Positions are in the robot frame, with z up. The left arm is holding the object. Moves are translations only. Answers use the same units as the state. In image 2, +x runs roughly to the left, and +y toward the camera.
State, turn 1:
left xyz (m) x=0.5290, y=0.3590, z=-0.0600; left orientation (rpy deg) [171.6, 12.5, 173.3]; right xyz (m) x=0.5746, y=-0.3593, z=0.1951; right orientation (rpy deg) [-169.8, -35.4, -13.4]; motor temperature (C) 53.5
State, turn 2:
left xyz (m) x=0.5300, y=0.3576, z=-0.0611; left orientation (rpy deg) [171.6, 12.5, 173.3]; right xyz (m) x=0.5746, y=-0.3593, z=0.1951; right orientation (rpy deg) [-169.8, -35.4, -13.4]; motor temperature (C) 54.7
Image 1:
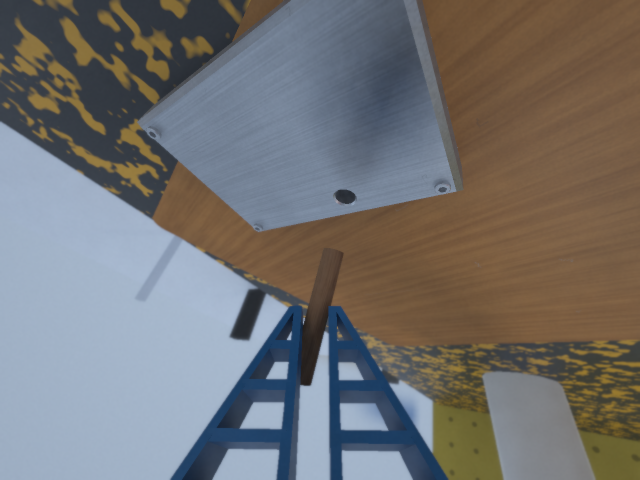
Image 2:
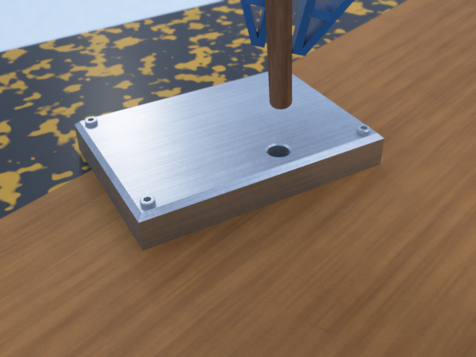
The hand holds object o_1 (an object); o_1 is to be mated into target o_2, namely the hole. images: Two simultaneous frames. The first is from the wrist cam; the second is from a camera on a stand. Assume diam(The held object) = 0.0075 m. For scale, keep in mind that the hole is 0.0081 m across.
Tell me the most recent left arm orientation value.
[171.6, 12.5, 173.3]
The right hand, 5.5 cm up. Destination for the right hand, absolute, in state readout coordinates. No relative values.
x=0.5746, y=-0.3593, z=0.2501
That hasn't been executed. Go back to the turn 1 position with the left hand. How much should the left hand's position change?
x=-0.0010, y=0.0014, z=0.0011
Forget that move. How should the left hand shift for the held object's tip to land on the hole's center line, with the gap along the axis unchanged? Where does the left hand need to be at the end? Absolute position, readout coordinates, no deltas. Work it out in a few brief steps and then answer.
Now at x=0.5300, y=0.3576, z=-0.0611
Move by x=-0.0003, y=-0.0041, z=0.0000
x: 0.5300 - 0.0003 = 0.5297
y: 0.3576 - 0.0041 = 0.3535
z: -0.0611 + 0.0000 = -0.0611
Answer: x=0.5297, y=0.3535, z=-0.0611
